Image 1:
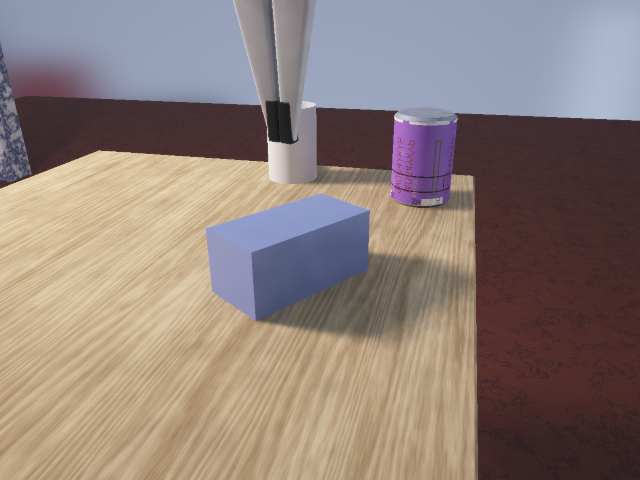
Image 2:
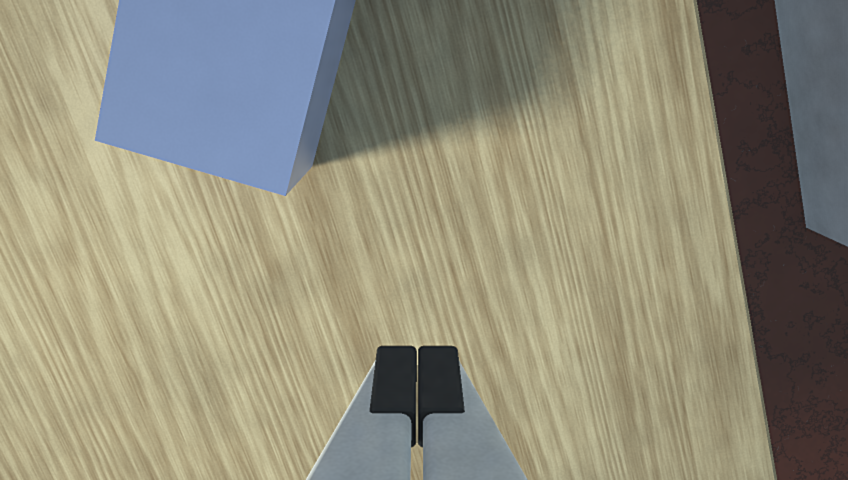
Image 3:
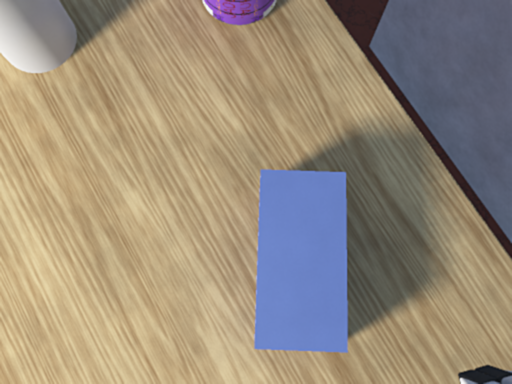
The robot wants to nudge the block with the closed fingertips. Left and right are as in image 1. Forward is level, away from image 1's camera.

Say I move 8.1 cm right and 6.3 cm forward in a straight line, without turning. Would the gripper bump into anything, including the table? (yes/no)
no
